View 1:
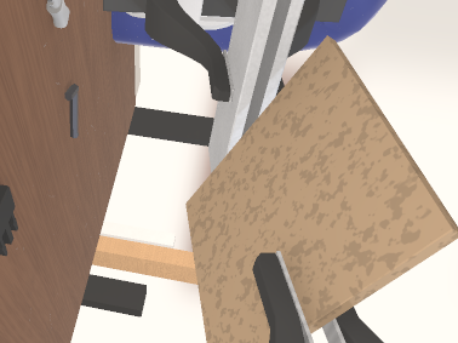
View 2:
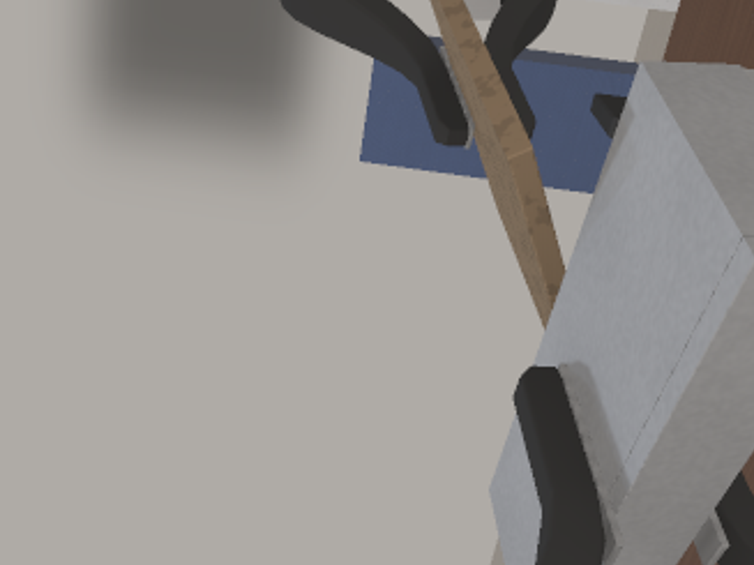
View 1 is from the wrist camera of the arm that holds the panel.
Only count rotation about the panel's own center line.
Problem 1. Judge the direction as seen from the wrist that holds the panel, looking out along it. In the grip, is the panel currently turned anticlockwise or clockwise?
clockwise
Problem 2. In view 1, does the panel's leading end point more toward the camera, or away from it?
away
